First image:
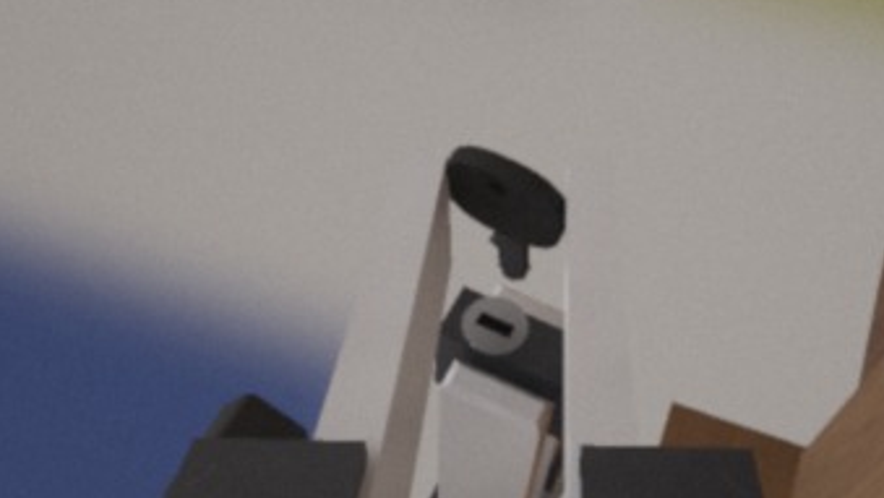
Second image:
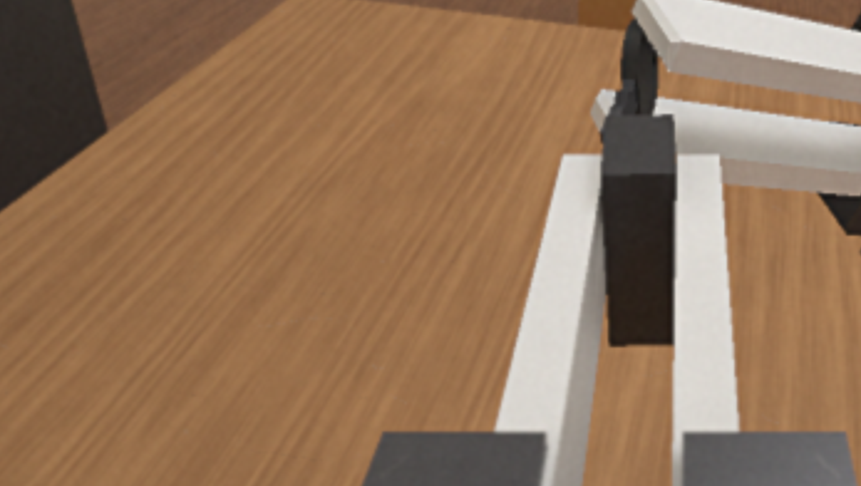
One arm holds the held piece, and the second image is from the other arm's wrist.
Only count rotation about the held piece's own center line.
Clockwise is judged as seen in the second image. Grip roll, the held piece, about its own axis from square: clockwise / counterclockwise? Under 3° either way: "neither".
Counterclockwise
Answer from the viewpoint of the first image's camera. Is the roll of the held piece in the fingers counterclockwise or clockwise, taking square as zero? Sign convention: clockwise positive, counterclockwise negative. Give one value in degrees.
26
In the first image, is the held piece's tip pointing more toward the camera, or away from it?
Away
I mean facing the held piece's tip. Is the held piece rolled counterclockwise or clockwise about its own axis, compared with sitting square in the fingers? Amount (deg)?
Counterclockwise, 26°
